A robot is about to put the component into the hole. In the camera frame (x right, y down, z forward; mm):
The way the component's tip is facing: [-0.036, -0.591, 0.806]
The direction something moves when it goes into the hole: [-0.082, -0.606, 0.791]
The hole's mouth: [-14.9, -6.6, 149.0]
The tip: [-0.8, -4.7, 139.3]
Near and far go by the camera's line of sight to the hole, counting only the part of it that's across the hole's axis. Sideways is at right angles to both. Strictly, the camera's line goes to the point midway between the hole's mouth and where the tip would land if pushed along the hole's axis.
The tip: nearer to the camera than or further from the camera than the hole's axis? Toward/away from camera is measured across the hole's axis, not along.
nearer
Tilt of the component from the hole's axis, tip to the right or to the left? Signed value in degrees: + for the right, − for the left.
3
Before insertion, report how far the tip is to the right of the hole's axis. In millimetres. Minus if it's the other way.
13.4
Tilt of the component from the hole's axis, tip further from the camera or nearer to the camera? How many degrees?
further, 1 degree
